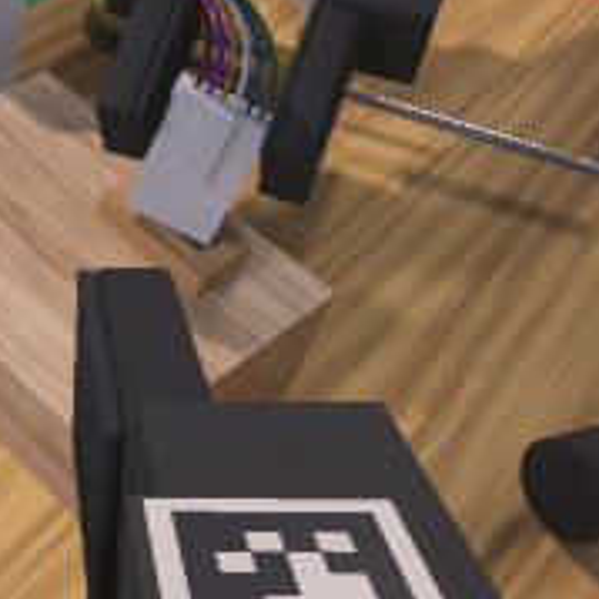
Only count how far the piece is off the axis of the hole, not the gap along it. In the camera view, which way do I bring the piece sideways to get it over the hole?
To the right
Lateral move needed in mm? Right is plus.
1.4 mm
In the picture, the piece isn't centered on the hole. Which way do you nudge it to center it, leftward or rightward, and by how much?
Rightward, 1.4 mm
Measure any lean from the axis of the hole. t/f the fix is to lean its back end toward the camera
true
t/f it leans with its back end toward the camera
false
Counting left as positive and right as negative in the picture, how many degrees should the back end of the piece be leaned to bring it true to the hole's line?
9°
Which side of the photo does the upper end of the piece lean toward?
The right.
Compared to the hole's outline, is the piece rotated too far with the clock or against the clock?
against
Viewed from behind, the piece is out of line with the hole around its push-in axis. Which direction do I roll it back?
Clockwise
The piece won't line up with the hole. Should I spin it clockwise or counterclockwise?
Spin it 25° clockwise.
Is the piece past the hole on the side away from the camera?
No
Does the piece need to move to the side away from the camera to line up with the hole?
Yes
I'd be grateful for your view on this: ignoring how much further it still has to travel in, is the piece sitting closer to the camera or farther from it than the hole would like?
closer
